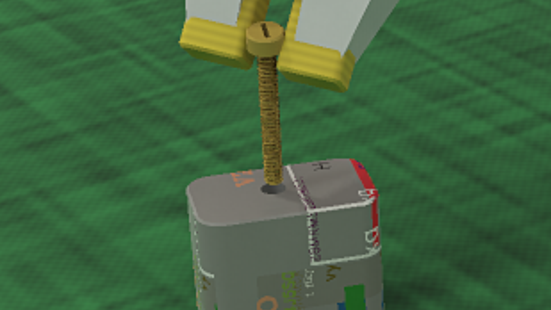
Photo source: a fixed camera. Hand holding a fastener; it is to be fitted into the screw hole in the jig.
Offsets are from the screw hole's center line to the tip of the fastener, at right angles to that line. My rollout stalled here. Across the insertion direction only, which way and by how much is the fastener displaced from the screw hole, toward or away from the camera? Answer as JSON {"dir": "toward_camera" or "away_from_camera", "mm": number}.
{"dir": "toward_camera", "mm": 1}
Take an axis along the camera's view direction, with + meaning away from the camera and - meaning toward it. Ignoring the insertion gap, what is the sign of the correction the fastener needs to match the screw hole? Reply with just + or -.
+
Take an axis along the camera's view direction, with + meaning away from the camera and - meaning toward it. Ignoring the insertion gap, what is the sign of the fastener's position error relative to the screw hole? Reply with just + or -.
-
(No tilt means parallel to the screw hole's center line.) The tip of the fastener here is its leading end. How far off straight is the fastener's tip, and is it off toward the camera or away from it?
11°, away from the camera
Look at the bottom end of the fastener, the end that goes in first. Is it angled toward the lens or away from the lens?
away
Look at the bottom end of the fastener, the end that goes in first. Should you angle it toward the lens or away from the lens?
toward
